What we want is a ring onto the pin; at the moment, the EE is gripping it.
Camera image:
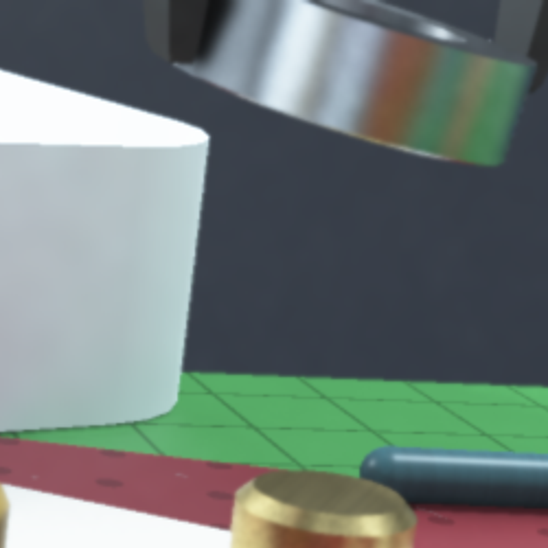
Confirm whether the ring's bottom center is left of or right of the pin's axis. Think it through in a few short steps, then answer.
Bottom at (335, 108), pin at (328, 492)
Gap along the axis ≈ 47.8 mm
Pushed straight on, it lands at (286, 464)
Its miss has a component of 45.1 px left
Scale that way ≈ 7.57 px/mm
Offset = 45.1 / 7.57 = 6.0 mm
Answer: left
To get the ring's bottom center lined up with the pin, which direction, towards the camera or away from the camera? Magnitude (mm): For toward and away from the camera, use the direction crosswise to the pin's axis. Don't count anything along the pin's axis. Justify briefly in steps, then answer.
Bottom at (335, 108), pin at (328, 492)
Gap along the axis ≈ 47.8 mm
Pushed straight on, it lands at (286, 464)
Its miss has a component of 21.6 px away from the camera
Scale that way ≈ 2.01 px/mm
Offset = 21.6 / 2.01 = 10.7 mm
Answer: towards, 10.7 mm
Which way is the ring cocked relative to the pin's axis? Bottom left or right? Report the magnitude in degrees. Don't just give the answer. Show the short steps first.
Bottom at (335, 108)
10 mm back along its center line: (359, 31)
If it were straight, that would be at (346, 28)
The difference has a component of 13.8 px right
At about 7.89 px/mm, that's 13.8 / 7.89 = 1.7 mm
Its top leans asin(1.7 / 10) = 10° that way, so its bottom points left
Answer: left, 10°
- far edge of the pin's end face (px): (330, 472)
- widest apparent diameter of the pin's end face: 152 px
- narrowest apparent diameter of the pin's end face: 41 px
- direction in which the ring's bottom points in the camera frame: [-0.29, 0.91, 0.30]
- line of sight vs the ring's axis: 84°
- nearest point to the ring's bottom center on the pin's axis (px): (381, 123)
